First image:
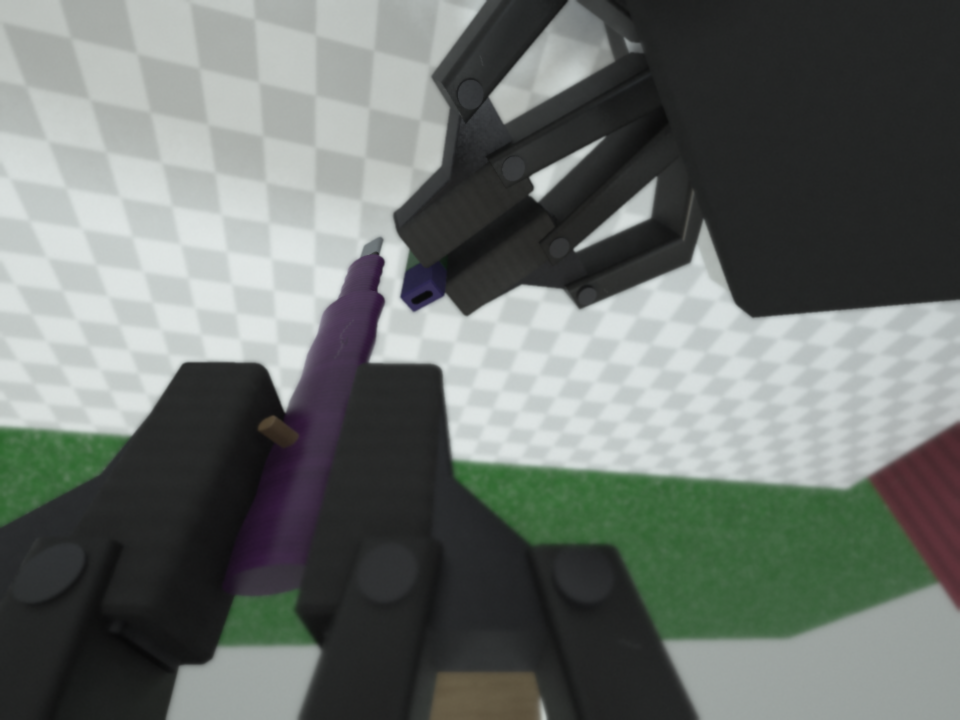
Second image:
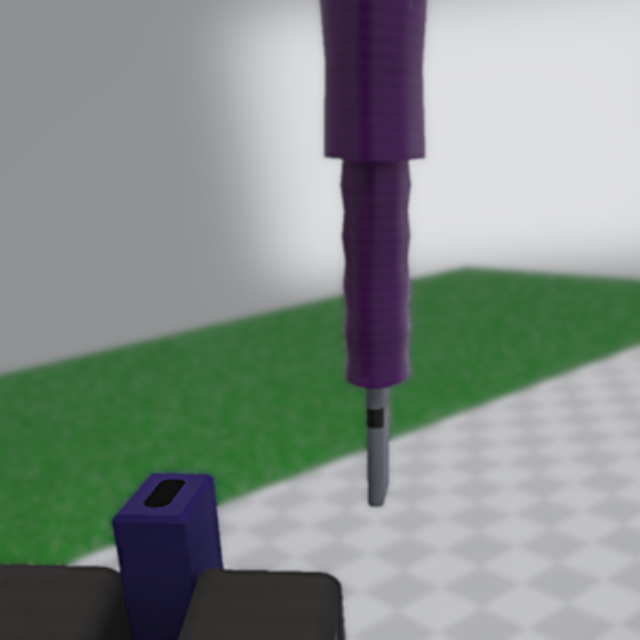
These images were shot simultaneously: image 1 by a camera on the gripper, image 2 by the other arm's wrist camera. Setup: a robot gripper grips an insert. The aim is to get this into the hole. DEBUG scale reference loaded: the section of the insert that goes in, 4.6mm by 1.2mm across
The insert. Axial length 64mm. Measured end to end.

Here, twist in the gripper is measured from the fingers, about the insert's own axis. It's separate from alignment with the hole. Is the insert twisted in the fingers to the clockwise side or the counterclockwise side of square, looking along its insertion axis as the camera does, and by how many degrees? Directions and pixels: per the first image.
the counterclockwise side, 30 degrees
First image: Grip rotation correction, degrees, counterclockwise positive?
-30°
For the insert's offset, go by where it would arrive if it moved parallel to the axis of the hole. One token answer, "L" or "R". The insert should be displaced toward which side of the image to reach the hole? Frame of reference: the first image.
R
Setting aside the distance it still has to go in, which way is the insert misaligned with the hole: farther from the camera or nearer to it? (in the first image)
Nearer
